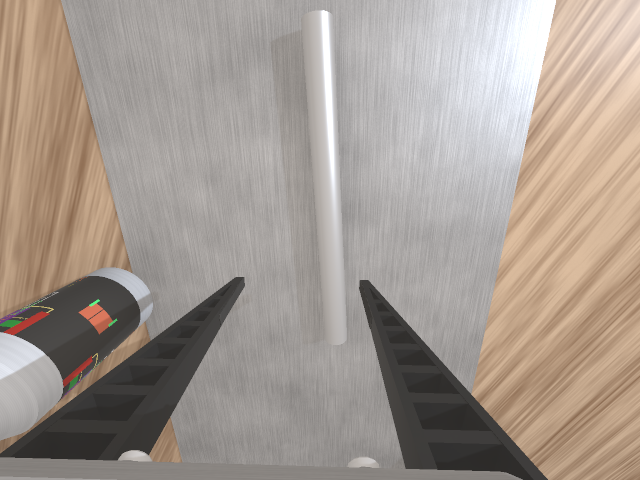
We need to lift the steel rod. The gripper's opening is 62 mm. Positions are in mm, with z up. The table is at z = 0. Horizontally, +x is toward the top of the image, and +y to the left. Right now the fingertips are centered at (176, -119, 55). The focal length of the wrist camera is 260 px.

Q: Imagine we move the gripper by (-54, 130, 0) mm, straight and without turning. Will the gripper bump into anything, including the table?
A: Yes
